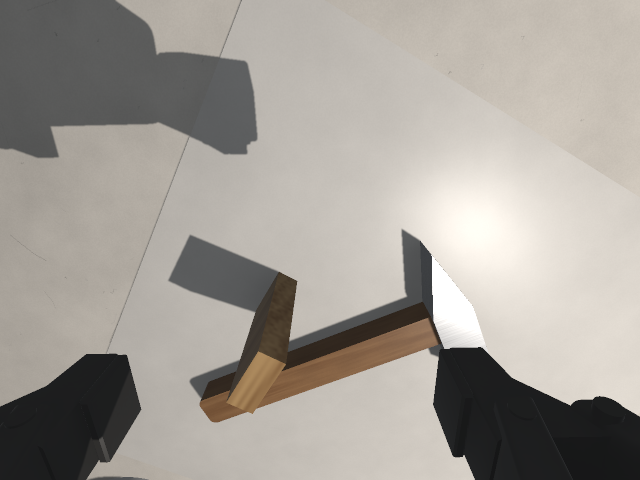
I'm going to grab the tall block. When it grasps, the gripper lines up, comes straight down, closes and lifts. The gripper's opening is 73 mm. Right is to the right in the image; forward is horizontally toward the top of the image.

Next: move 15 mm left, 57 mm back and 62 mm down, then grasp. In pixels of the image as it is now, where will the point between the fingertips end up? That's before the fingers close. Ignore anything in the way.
(269, 379)

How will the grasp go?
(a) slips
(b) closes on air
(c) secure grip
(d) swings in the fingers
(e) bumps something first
c

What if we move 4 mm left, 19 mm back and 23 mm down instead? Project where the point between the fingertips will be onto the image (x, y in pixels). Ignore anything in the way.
(281, 374)

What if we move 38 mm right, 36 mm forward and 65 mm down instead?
(396, 181)
